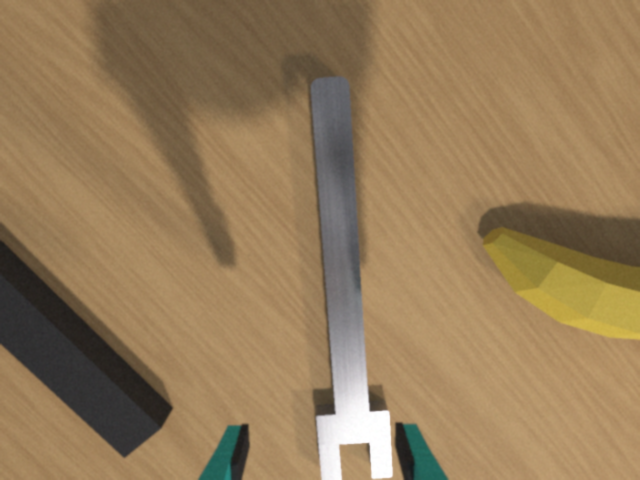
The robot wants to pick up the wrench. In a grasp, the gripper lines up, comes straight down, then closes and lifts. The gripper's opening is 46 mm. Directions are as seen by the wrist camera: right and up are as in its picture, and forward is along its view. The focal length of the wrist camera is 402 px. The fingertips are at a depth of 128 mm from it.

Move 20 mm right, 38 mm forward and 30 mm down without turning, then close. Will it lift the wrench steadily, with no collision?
No
